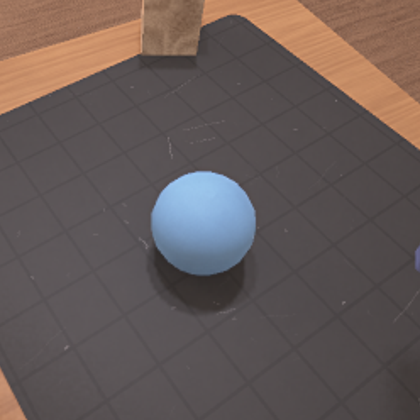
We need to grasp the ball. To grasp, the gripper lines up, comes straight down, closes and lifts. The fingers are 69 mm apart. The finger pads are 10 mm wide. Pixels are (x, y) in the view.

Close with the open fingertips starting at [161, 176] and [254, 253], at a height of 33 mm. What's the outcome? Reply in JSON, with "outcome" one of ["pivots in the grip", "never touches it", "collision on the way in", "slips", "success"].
{"outcome": "success"}
